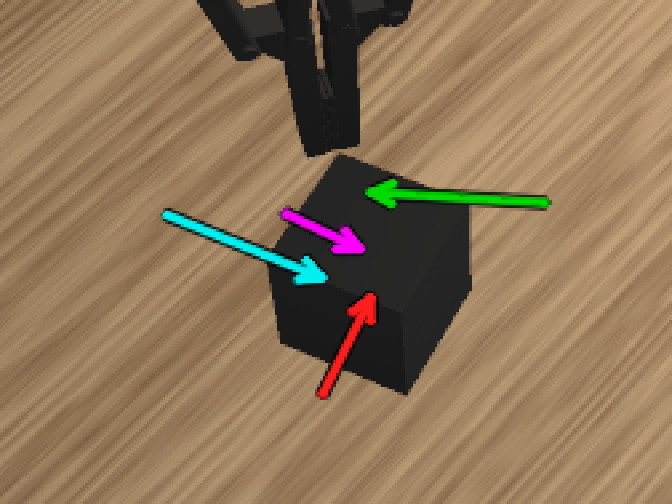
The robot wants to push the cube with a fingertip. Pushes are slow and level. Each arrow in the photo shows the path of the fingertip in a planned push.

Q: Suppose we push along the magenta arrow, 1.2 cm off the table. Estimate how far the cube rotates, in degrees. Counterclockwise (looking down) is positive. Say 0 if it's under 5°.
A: -30
